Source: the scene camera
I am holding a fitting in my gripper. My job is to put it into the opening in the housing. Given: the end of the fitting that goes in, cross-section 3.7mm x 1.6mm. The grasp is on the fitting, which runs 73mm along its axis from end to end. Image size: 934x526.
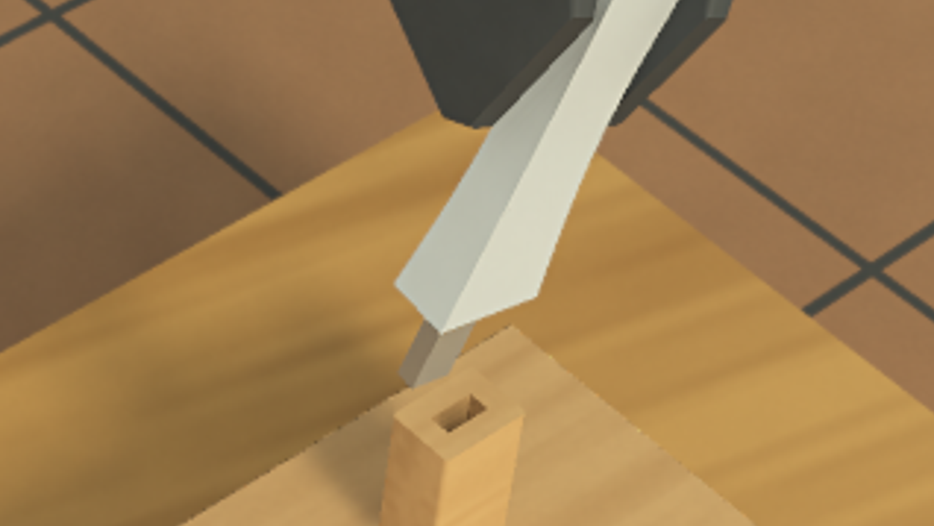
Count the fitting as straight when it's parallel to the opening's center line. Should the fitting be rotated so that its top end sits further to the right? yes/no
no
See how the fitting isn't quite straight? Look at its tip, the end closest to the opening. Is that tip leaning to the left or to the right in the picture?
Left
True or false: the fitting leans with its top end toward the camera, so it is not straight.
False
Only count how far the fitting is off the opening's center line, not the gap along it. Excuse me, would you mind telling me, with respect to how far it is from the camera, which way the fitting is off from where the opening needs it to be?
Too near the camera
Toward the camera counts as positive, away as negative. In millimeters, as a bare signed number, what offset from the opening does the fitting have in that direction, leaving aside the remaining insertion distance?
1.5
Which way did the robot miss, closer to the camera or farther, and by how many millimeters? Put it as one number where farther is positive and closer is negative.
-1.5 mm
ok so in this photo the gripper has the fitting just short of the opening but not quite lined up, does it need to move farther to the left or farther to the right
farther to the right
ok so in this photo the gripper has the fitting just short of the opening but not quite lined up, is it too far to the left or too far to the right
too far to the left
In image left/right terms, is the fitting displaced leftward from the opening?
Yes
